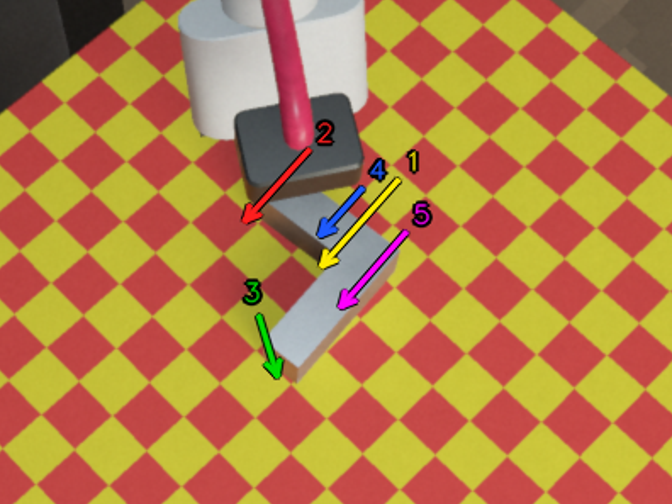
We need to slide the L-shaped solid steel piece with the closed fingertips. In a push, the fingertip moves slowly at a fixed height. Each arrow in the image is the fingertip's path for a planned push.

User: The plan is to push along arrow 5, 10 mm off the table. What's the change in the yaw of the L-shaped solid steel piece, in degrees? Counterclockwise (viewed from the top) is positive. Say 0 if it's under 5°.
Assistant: -34
